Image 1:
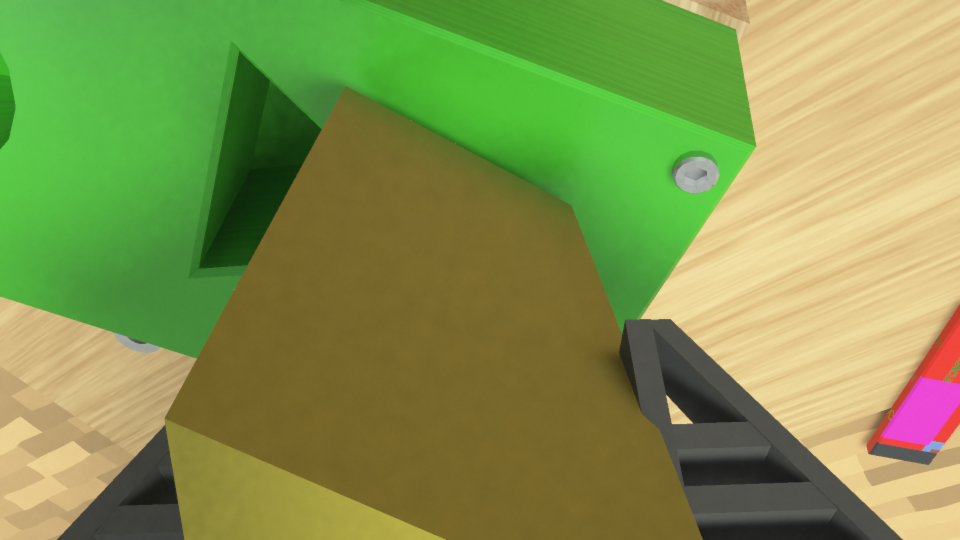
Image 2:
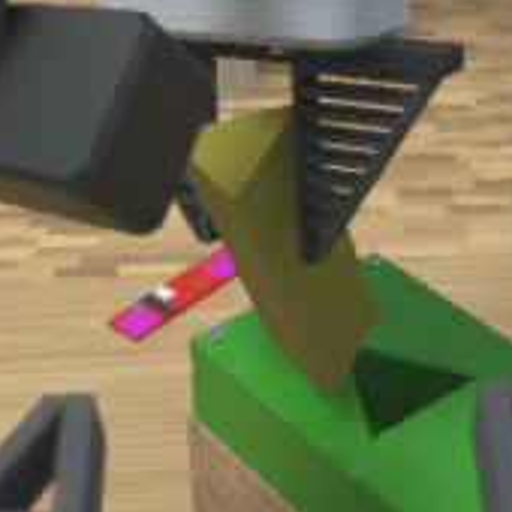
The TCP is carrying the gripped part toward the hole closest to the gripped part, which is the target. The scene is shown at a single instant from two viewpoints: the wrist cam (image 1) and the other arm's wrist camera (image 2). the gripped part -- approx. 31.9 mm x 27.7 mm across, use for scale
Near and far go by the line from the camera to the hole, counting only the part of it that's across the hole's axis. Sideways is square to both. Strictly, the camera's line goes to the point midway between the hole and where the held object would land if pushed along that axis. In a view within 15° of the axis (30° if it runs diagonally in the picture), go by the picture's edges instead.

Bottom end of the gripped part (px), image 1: [427, 209]
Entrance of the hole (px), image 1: [294, 202]
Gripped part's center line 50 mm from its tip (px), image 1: [413, 408]
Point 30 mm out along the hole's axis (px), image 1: [224, 361]
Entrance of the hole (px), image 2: [397, 383]
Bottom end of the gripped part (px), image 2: [325, 351]
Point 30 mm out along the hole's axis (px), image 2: [405, 294]
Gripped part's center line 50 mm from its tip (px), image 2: [270, 228]
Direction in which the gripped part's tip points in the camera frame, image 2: [0.27, 0.61, 0.75]
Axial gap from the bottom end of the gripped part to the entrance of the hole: 6.1 mm
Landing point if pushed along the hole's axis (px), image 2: [324, 368]
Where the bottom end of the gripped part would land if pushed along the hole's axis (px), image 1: [434, 181]
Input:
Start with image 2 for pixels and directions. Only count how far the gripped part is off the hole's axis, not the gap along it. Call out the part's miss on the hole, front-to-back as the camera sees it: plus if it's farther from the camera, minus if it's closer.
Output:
+3.9 mm
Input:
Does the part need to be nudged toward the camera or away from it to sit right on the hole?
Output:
Toward it
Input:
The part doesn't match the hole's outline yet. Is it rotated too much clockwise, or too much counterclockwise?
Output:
It's rotated too much counterclockwise.
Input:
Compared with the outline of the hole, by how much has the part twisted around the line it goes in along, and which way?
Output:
Anticlockwise, 21.1°.
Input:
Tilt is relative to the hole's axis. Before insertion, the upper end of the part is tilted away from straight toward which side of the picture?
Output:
Left
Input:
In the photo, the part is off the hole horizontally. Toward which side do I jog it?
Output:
The right side
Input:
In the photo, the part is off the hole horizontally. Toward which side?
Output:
The left side
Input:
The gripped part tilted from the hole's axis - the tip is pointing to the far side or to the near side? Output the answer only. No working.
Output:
Far side
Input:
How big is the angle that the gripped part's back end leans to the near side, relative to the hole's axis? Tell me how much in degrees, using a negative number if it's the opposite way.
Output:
+14.4
